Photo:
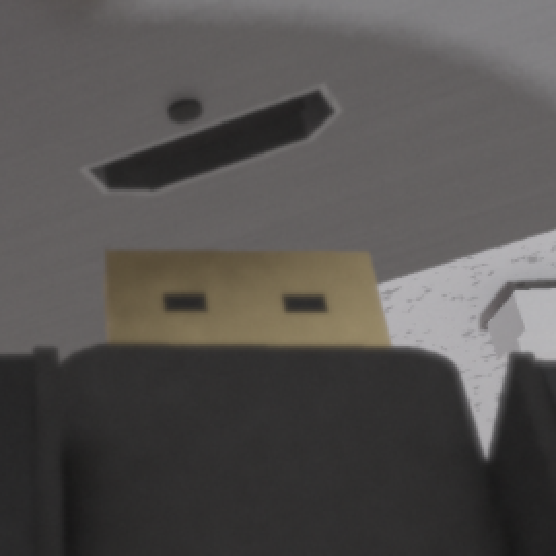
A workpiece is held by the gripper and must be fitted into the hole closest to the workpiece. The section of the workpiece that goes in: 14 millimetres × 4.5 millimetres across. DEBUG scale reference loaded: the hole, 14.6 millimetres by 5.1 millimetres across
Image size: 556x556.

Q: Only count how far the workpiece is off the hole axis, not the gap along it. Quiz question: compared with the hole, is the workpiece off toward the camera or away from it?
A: Toward it
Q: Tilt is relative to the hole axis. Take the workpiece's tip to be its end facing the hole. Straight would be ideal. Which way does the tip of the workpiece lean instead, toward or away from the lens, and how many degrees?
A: Away from the lens, 22°
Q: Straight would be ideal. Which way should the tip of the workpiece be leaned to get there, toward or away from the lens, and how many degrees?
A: Toward the lens, 22°
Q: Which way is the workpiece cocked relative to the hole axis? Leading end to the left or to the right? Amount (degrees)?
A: right, 3°
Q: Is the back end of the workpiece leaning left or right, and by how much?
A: Left, 3°
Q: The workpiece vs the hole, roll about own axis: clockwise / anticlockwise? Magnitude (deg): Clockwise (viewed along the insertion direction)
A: clockwise, 27°
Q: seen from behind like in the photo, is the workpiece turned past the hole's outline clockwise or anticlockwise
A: clockwise
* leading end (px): (233, 279)
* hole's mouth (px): (215, 147)
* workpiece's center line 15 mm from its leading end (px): (266, 498)
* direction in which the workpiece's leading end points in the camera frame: [0.03, -0.52, 0.85]
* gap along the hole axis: 10 mm
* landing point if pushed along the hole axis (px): (196, 118)
